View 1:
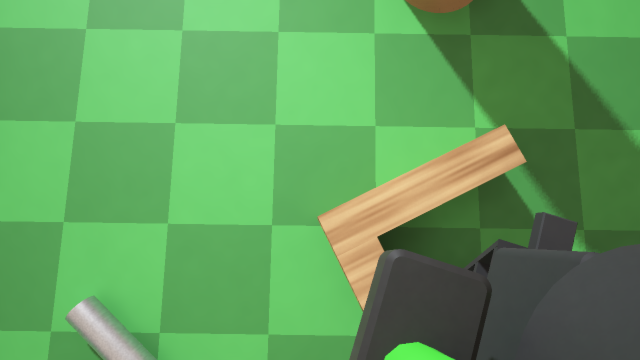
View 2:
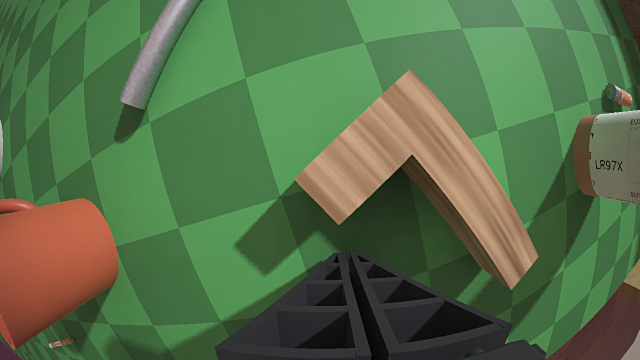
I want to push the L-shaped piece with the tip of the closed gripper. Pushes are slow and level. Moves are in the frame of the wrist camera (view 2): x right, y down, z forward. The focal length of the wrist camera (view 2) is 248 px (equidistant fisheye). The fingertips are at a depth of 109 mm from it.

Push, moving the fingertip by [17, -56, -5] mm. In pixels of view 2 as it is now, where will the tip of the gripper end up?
[387, 145]

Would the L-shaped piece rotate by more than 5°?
Yes.
